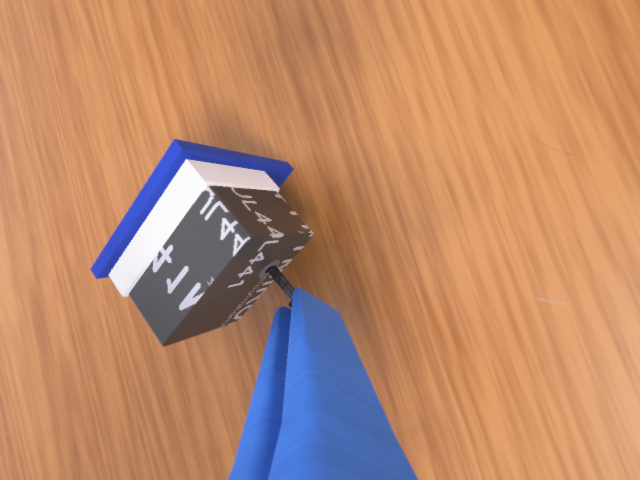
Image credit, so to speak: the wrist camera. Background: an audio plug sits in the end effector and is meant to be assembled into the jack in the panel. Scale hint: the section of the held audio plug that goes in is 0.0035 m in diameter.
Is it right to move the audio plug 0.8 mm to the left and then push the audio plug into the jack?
Yes. It's already straight, so go ahead.
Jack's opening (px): (269,269)
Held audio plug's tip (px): (271,267)
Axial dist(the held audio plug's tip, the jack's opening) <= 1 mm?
Yes
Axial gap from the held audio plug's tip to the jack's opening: 0.2 mm
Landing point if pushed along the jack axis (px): (270,267)
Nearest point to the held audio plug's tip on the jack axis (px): (269,269)
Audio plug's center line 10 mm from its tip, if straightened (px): (288,289)
